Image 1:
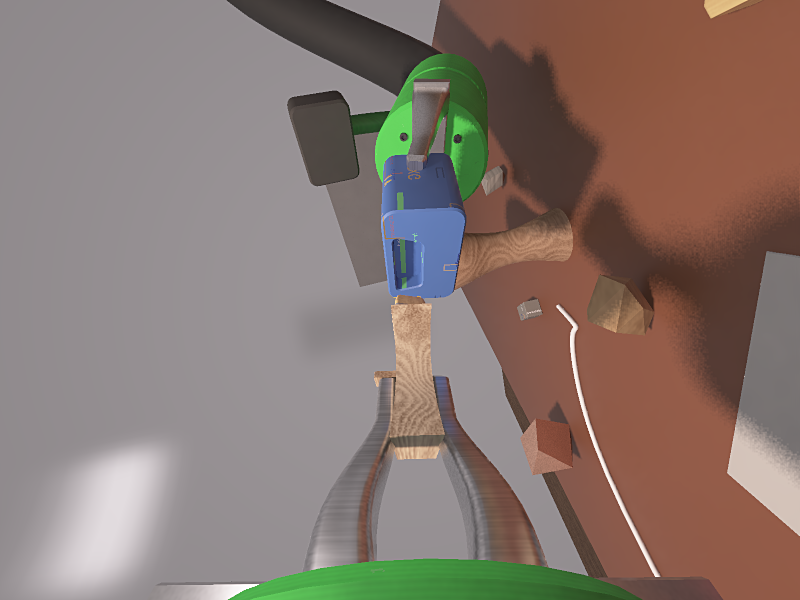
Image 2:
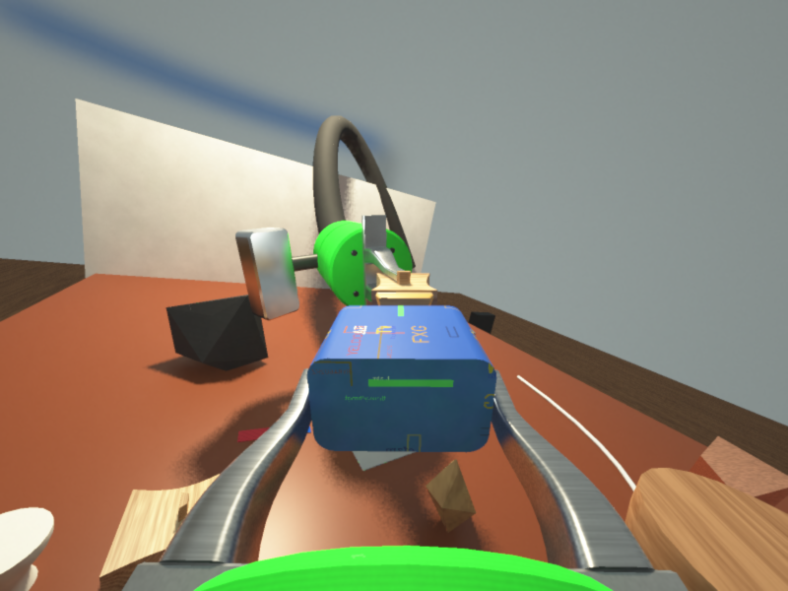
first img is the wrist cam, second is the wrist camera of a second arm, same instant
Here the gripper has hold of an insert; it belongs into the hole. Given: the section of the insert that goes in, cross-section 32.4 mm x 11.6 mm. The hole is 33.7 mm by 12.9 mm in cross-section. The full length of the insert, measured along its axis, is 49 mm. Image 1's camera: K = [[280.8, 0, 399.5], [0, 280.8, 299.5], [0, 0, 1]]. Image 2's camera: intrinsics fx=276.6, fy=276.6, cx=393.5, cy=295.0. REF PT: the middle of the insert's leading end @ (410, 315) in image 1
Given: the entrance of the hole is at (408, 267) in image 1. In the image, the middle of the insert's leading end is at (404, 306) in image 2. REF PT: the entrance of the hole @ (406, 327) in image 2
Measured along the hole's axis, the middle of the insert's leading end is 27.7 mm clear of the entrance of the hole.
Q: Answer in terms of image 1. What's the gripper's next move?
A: It's lined up and straight, so push it straight in.
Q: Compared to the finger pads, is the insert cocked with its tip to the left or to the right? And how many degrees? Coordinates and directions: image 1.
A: 0°
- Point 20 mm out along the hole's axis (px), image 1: (410, 300)
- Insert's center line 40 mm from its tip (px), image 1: (415, 417)
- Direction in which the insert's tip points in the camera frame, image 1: [-0.01, -0.79, 0.61]
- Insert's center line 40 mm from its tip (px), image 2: (403, 286)
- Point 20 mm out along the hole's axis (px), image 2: (405, 311)
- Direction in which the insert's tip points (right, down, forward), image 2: [-0.01, 0.31, -0.95]
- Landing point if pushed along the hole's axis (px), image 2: (406, 327)
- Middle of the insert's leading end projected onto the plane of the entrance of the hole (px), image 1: (408, 267)
